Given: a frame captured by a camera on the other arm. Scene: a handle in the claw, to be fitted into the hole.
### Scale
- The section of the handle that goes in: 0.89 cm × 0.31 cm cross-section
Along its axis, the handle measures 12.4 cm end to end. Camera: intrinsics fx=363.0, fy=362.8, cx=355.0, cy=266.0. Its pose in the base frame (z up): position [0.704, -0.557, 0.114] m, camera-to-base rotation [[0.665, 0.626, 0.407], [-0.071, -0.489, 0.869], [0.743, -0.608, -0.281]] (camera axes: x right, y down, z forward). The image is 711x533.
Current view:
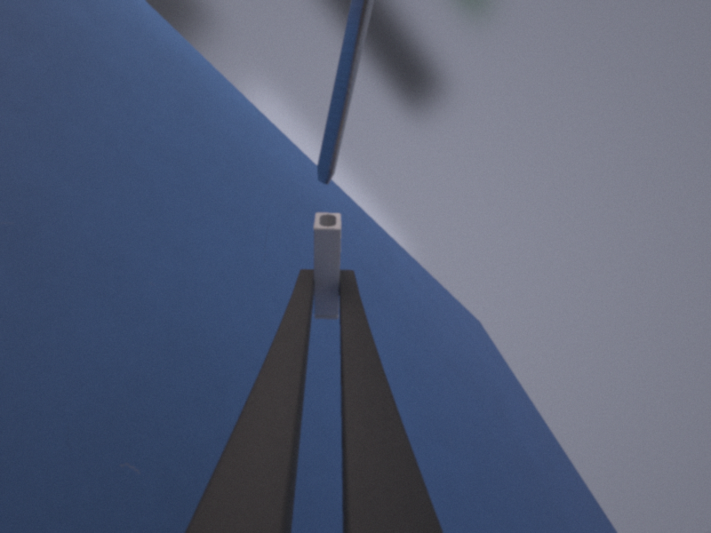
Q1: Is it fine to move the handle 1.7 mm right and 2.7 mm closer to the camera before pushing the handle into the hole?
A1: Not yet. That move goes the wrong way. Swing the handle's rear end 11.8° left and 5.0° closer to the camera, pivoting on its leading end. Turn it 29.0° clockwise, as seen from its rear end. Shift the handle 1.7 mm right and 2.7 mm farther from the camera. Then guide it straight in.

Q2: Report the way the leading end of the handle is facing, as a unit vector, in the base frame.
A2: [0.55, -0.08, -0.83]

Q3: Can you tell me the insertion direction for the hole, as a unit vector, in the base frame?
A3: [0.71, 0.00, -0.70]

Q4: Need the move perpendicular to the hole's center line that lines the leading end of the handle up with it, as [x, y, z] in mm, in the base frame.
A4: [1.2, 2.7, 1.2]

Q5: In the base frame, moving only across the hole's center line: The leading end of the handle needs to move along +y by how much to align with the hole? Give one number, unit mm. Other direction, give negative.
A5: 2.7
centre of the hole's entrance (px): (327, 220)
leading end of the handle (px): (323, 182)
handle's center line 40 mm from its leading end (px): (352, 45)
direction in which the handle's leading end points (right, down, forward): [-0.25, 0.89, 0.38]
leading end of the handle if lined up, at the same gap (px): (328, 180)
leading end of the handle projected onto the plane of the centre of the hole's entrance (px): (322, 223)
